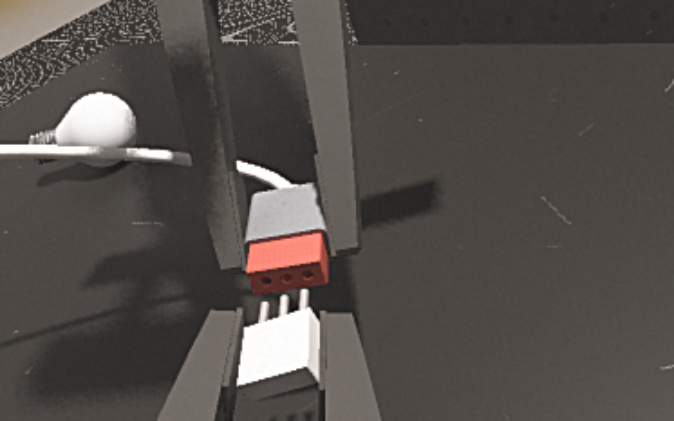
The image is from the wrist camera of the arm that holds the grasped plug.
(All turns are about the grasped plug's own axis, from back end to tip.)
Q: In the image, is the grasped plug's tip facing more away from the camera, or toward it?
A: Away
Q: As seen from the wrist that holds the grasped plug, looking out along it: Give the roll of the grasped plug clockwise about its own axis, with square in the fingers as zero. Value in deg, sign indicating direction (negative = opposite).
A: -26
